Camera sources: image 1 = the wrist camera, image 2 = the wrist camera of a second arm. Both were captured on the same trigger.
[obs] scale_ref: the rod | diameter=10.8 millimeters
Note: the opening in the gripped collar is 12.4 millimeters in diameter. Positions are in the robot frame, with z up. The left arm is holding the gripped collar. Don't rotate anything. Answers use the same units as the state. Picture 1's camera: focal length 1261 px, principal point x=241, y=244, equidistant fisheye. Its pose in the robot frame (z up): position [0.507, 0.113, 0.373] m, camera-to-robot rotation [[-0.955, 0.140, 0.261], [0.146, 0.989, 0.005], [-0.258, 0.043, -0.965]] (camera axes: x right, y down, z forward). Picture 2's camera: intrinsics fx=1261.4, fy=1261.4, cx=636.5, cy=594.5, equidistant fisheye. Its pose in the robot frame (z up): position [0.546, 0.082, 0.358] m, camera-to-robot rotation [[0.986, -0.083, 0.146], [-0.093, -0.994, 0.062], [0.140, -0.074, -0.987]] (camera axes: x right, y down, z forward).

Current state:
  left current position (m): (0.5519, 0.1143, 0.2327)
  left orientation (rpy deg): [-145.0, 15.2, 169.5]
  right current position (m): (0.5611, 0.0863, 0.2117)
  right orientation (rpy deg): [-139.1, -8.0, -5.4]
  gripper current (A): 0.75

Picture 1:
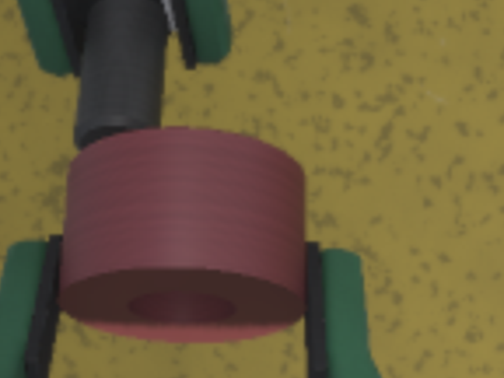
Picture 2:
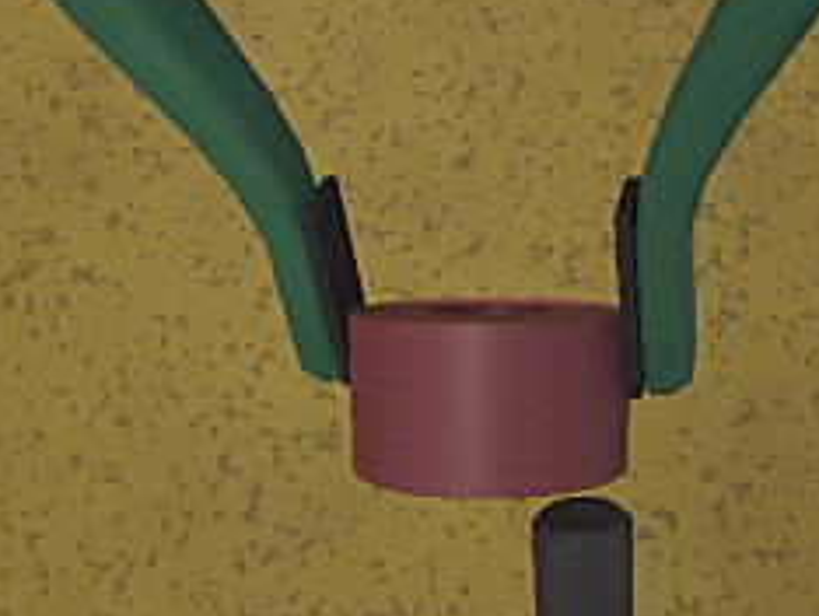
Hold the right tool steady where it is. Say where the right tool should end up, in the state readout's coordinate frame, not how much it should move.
(0.5611, 0.0863, 0.2117)
